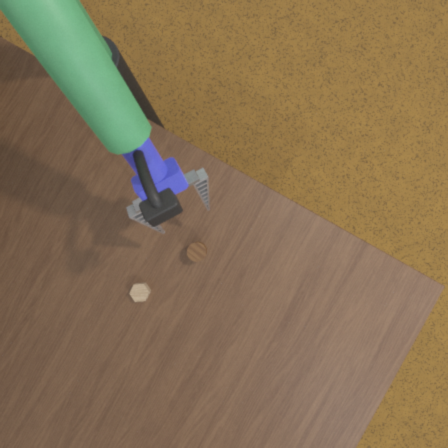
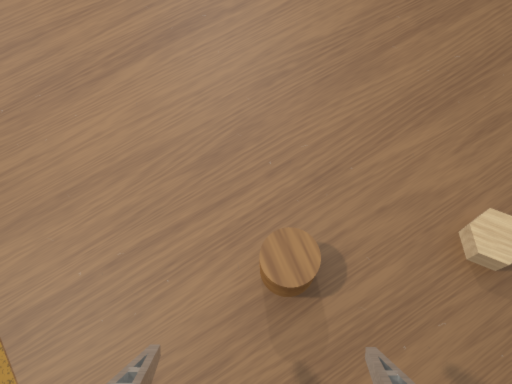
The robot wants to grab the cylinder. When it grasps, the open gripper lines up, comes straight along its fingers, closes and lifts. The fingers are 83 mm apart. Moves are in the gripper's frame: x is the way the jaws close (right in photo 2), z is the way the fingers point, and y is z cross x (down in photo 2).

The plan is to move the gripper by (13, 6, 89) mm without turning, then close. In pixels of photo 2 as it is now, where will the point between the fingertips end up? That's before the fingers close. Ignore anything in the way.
(284, 276)

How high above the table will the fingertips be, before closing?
36 mm

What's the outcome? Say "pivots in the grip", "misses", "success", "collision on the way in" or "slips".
slips

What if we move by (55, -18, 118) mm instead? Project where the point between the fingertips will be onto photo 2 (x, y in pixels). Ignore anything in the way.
(346, 225)

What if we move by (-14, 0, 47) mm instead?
(235, 298)

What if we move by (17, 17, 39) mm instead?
(297, 338)
